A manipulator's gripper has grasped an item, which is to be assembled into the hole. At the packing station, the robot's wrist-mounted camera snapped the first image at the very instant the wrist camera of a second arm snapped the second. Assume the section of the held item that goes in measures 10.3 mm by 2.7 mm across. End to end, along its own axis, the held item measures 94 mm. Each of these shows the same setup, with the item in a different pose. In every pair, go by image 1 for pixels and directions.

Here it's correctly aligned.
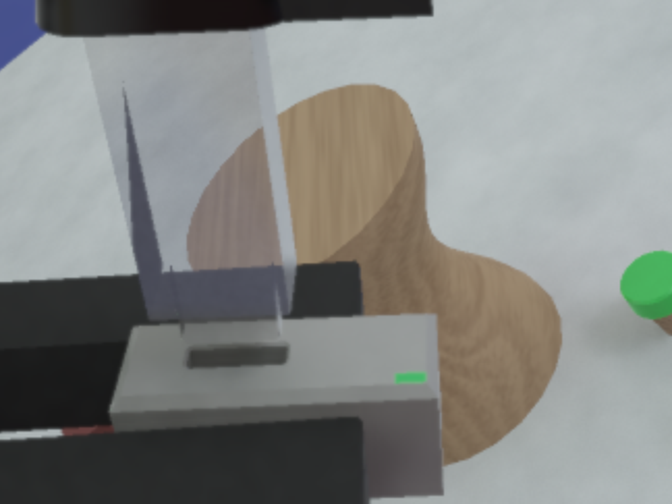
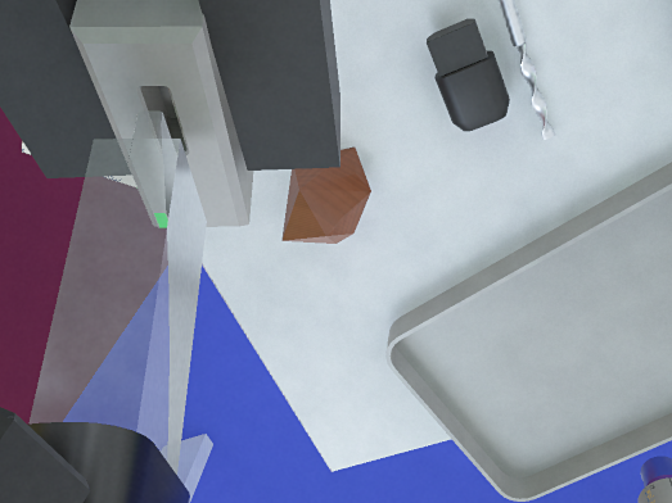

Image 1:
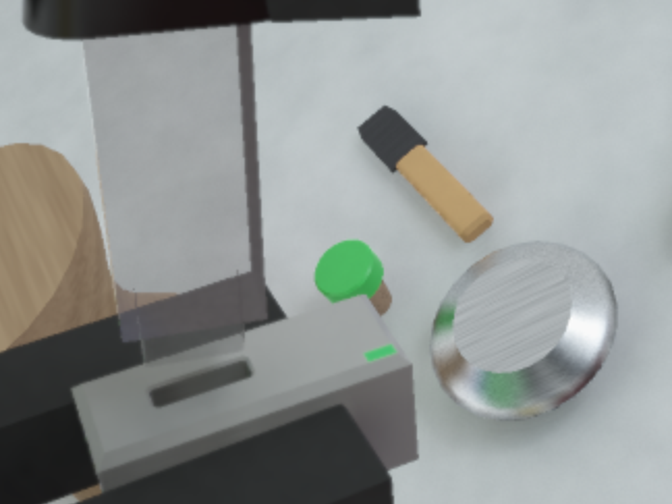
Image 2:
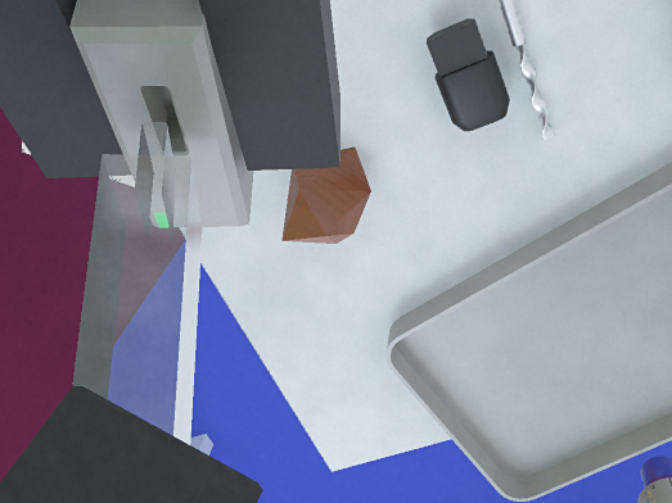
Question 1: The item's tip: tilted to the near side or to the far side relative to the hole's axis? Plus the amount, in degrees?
3 deg to the near side

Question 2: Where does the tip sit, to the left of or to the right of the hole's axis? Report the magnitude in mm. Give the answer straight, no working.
0 mm

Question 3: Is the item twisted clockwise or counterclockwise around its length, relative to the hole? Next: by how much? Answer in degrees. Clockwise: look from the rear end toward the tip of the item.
7 deg clockwise

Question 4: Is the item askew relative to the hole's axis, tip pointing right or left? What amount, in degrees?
5 deg left

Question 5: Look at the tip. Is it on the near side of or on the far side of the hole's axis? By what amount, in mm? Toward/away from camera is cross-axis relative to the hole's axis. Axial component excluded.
0 mm

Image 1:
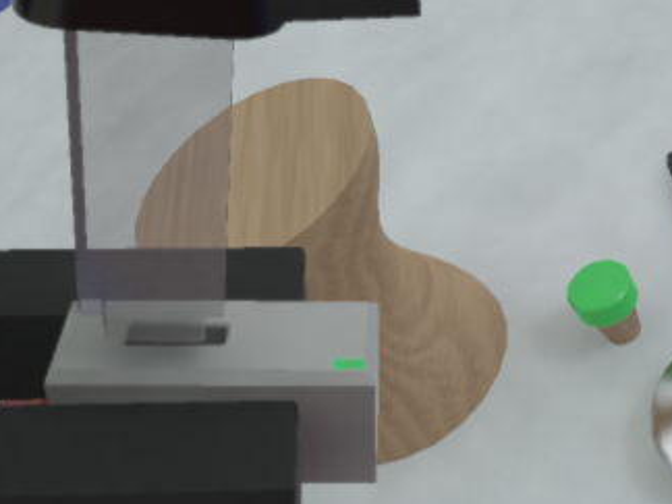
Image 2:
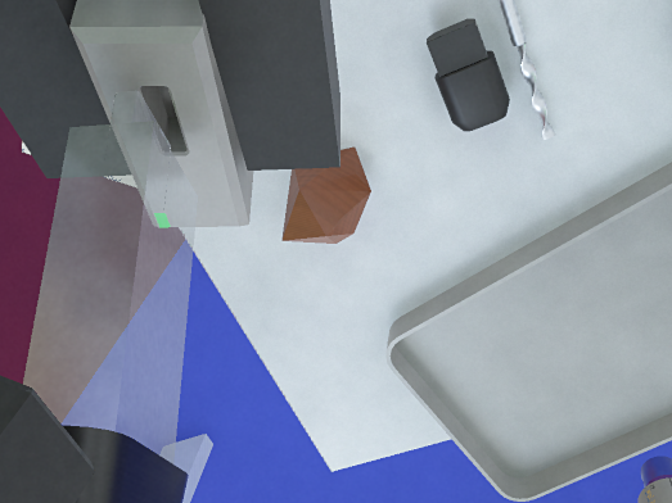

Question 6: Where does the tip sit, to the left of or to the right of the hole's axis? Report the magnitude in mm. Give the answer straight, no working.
2 mm left

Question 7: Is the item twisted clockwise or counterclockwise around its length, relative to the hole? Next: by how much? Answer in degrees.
6 deg counterclockwise

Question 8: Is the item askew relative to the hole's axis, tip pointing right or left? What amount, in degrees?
6 deg left

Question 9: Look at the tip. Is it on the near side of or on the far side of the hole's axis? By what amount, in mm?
1 mm to the near side
